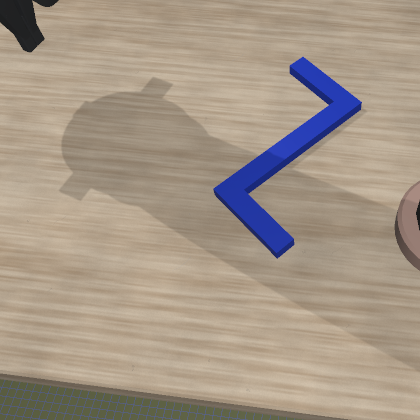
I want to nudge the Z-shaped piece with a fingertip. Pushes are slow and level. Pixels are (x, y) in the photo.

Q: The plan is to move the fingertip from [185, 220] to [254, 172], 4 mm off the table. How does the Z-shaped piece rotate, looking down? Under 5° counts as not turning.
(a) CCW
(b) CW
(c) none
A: c
